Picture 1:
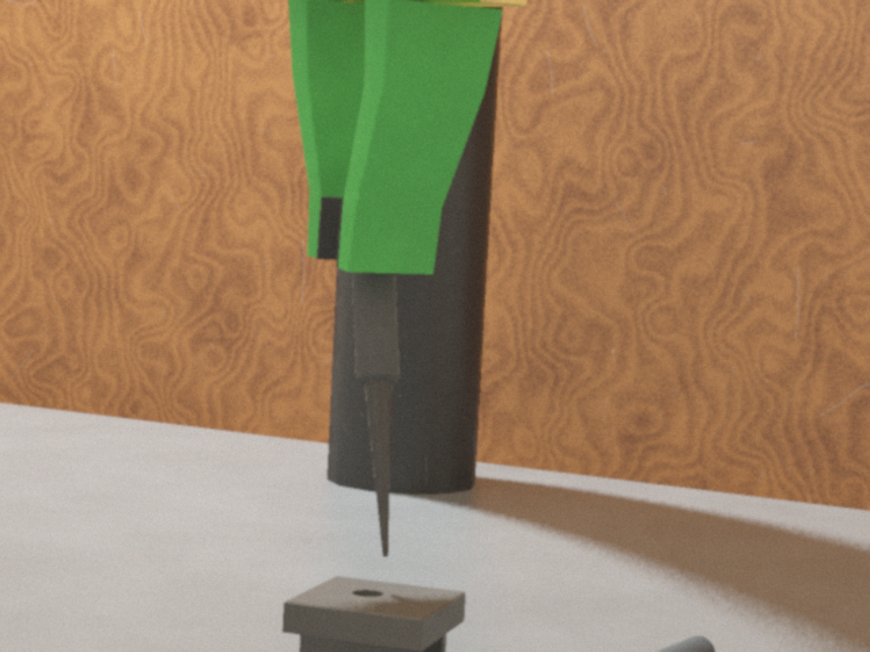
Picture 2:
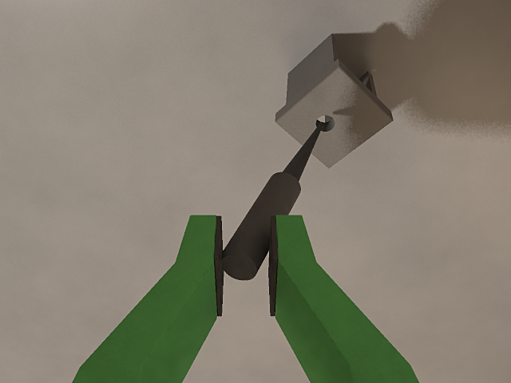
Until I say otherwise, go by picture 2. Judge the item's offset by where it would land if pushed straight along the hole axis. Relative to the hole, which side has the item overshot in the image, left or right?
Left

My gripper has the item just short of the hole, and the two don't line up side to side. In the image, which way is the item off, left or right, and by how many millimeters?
Left, 1 mm

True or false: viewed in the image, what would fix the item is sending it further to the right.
True

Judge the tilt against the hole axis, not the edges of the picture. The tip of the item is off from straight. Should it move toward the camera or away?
toward

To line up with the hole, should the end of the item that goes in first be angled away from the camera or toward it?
toward

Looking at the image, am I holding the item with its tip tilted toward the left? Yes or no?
No

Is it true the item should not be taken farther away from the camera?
No

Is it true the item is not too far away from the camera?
Yes

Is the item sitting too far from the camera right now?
No
